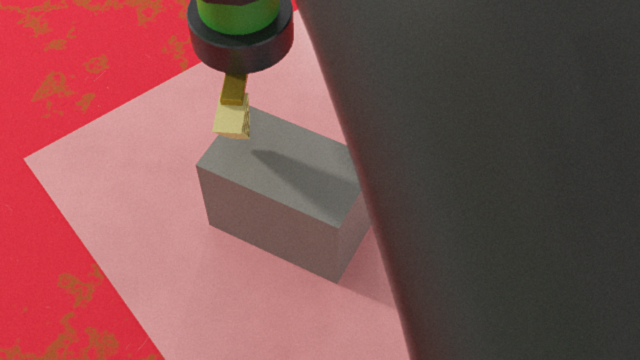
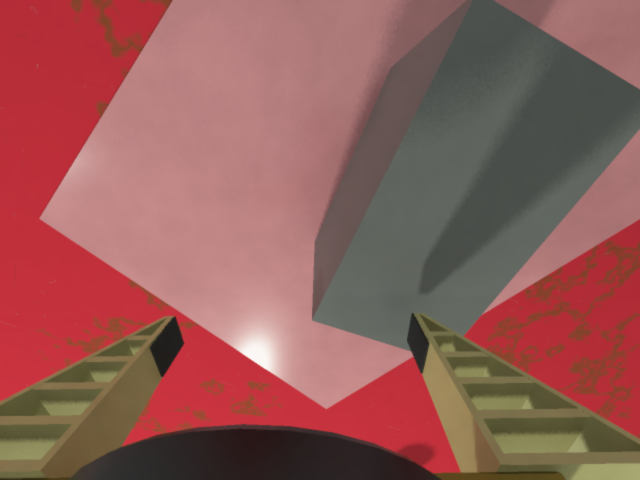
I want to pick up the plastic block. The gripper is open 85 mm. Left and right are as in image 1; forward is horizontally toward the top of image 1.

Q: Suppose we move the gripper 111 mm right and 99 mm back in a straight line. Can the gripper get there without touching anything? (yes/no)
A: yes
